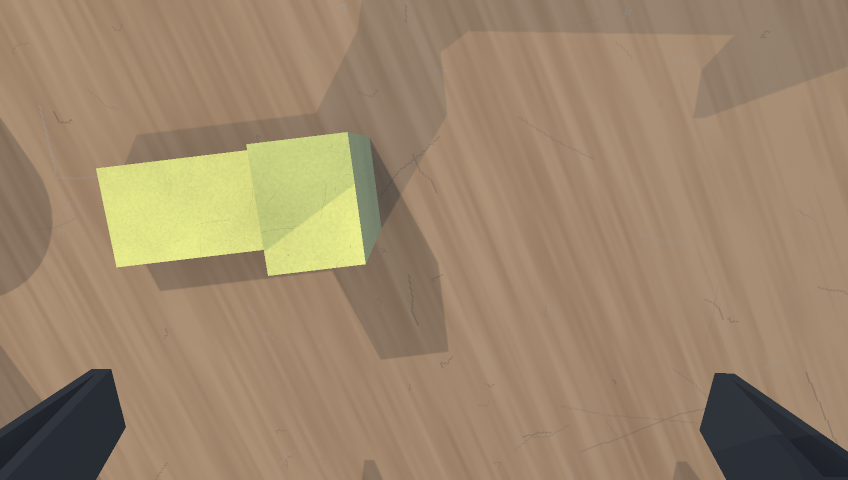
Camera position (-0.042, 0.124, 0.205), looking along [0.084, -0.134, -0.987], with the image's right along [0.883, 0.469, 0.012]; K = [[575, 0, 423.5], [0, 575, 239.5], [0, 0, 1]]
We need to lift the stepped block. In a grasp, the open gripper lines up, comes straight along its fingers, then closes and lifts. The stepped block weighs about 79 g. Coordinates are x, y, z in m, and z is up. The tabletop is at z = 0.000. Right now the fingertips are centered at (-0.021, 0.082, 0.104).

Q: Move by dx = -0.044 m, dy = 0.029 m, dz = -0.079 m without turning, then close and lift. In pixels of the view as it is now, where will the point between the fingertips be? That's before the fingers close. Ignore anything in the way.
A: (333, 147)

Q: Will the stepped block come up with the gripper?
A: Yes

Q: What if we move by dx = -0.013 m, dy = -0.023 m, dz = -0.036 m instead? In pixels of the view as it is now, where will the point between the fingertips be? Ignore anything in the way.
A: (327, 392)
